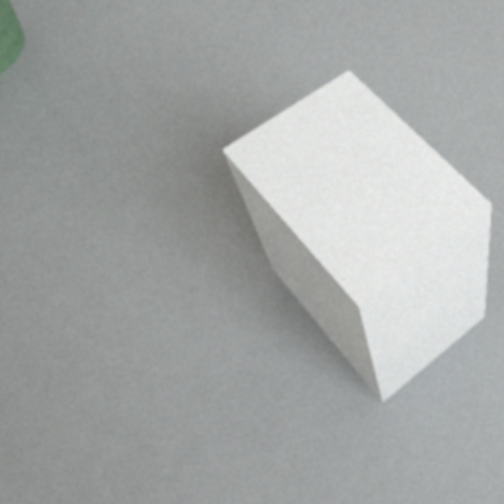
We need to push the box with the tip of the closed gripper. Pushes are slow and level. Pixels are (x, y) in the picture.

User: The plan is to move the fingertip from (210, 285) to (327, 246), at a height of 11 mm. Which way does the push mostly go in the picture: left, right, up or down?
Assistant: right

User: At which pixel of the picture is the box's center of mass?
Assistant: (366, 241)

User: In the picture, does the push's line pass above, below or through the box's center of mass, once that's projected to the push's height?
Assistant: Above it

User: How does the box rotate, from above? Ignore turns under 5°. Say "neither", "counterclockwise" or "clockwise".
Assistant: clockwise
